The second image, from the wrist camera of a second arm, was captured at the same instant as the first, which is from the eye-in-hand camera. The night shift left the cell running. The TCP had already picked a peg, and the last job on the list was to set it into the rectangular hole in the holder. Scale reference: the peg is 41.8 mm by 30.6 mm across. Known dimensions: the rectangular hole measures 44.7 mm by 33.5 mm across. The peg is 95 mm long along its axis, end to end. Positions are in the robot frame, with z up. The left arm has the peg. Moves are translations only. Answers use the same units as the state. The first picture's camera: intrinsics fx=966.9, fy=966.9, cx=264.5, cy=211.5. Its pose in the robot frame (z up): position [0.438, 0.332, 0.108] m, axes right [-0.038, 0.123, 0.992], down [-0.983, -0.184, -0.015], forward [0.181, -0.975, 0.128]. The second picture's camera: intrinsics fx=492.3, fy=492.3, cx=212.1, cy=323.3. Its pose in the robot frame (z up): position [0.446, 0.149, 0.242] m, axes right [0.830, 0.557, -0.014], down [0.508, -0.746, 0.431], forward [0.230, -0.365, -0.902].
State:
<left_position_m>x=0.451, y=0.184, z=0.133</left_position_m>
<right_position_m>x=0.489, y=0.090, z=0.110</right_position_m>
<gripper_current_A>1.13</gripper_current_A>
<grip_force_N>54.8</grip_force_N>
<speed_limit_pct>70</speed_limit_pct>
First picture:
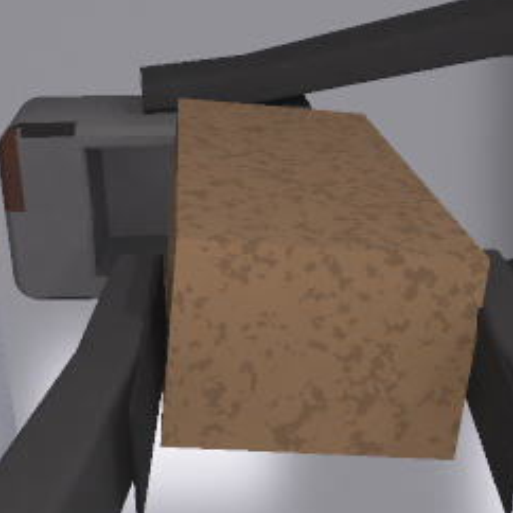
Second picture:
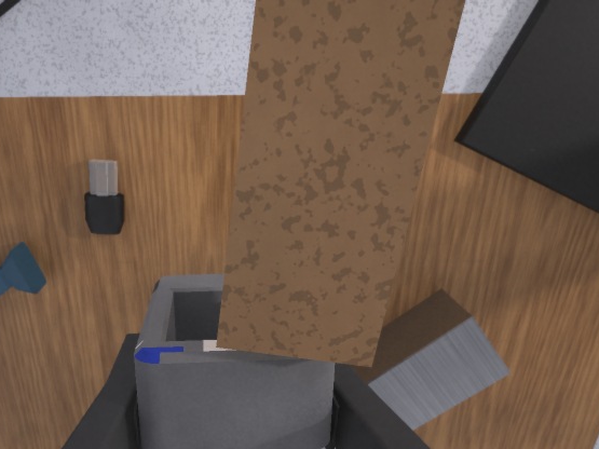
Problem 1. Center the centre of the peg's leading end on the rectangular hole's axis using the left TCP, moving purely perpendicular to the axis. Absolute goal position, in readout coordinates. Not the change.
x=0.442, y=0.175, z=0.115
